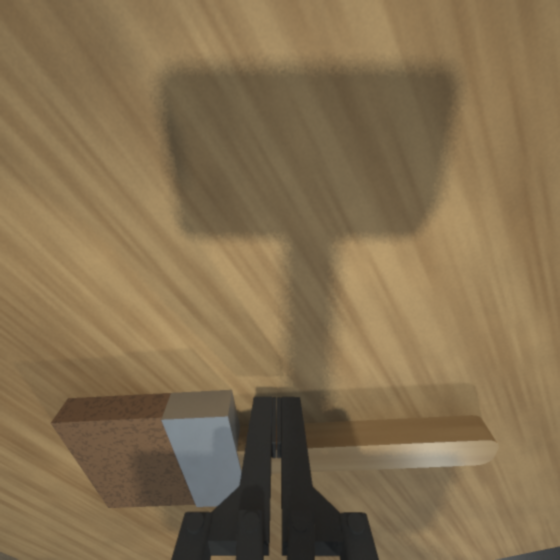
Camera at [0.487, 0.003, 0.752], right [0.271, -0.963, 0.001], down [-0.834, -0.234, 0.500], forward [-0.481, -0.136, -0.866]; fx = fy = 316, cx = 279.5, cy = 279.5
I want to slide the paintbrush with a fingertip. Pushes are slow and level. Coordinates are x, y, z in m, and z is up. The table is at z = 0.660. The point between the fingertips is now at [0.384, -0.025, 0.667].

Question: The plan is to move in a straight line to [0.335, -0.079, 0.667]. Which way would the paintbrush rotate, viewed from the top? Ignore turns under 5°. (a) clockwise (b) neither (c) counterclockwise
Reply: a
